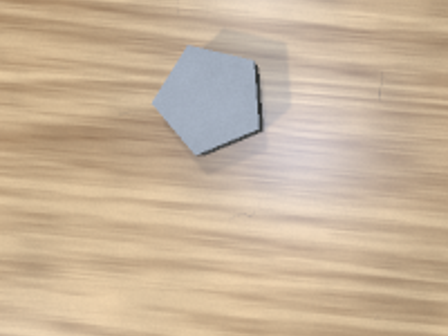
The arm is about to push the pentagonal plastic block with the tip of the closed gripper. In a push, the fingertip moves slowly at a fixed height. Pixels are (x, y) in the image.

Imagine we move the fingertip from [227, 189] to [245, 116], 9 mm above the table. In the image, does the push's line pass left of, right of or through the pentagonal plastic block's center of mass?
Right of it

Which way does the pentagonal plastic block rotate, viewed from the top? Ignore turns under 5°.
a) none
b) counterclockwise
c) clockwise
b
